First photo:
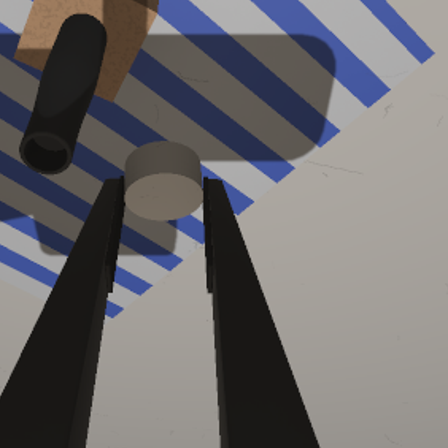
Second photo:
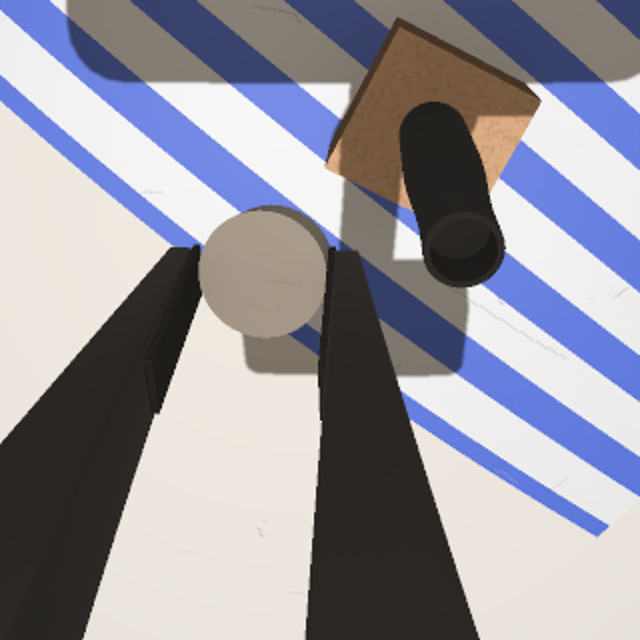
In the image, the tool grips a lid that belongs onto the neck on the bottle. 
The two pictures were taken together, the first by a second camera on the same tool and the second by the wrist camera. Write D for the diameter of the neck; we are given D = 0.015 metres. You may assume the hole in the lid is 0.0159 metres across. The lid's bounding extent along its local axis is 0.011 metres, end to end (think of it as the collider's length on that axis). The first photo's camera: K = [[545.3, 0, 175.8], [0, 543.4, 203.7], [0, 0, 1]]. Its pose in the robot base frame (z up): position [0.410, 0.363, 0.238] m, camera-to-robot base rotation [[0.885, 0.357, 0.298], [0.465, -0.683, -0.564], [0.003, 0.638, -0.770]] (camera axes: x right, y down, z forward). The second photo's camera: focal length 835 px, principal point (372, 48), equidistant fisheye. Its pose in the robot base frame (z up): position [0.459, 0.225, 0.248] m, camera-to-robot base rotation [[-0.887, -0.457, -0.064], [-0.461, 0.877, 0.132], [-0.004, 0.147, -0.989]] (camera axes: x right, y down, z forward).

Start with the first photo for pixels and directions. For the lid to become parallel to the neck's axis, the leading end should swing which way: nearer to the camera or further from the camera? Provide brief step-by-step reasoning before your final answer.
Leading end at (162, 166)
10 mm back along its center line: (164, 194)
If it were straight, that would be at (162, 188)
The difference has a component of 6.9 px further from the camera
At about 3.01 px/mm, that's 6.9 / 3.01 = 2.3 mm
Its back end leans asin(2.3 / 10) = 13° that way, so its leading end points nearer to the camera
Final answer: further
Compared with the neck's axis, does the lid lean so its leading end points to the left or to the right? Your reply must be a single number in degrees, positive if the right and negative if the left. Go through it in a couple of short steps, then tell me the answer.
Leading end at (162, 166)
10 mm back along its center line: (164, 194)
If it were straight, that would be at (162, 188)
The difference has a component of 3.7 px to the right
At about 3.78 px/mm, that's 3.7 / 3.78 = 1.0 mm
Its back end leans asin(1.0 / 10) = 6° that way, so its leading end points to the left
Final answer: -6
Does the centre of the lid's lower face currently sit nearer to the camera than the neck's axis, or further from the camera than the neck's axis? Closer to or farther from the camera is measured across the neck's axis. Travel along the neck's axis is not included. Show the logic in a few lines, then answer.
The first photo: leading end at (162, 166), neck at (45, 154)
The second photo: leading end at (273, 264), neck at (464, 251)
Let g be the gap along the axis, d the offset away from the first photo's camera, and s the offset to the right in the first photo
s ≈ 32.5 mm
In the first photo it looks -6.9 mm out along the axis: 0.6 g + 0.79 d - 0.14 s = -6.9
In the second photo it looks -5.7 mm out along the axis: 0.39 g - 0.81 d - 0.43 s = -5.7
Solving: g = 5.8 mm, d = -7.4 mm
Final answer: nearer
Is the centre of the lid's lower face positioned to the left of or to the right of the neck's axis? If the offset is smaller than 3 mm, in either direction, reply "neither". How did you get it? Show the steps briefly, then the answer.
Leading end at (162, 166), neck at (45, 154)
Gap along the axis ≈ 5.9 mm
Pushed straight on, it lands at (163, 154)
Its miss has a component of 115.7 px to the right
Scale that way ≈ 3.56 px/mm
Offset = 115.7 / 3.56 = 32.5 mm
Final answer: right
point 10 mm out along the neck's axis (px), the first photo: (38, 175)
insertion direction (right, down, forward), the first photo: [0.00, -0.64, 0.77]
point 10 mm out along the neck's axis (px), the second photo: (470, 273)
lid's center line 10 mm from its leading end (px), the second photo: (263, 273)
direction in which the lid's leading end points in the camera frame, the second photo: [0.05, 0.10, 0.99]
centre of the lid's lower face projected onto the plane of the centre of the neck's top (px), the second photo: (277, 251)
